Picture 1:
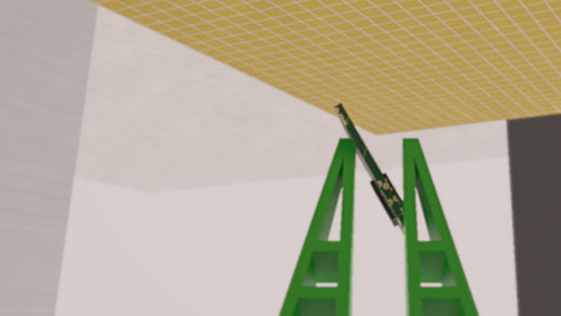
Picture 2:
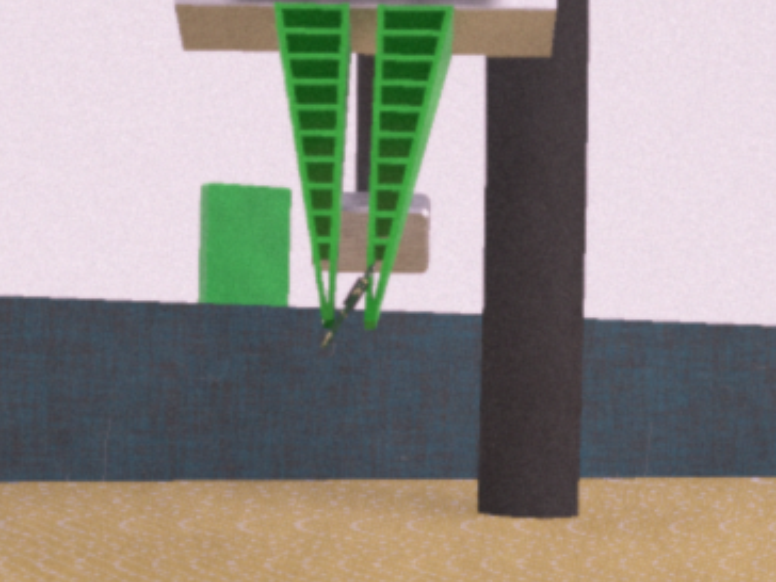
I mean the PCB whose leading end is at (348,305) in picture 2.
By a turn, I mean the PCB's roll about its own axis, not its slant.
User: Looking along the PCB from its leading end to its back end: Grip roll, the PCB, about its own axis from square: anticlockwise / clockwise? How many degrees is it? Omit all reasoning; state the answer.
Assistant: Clockwise, 30°
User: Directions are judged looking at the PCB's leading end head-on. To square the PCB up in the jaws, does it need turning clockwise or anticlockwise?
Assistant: Anticlockwise
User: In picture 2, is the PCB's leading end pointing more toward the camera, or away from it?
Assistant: Toward
